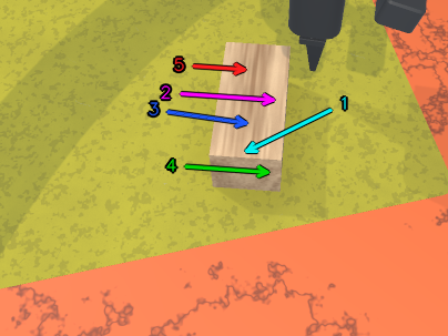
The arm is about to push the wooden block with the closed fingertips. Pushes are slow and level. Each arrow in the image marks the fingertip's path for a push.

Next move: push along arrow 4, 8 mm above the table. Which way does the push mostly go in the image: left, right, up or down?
right

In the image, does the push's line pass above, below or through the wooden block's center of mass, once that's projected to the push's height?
Below it

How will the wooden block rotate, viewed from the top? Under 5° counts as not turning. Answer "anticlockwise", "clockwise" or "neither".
anticlockwise
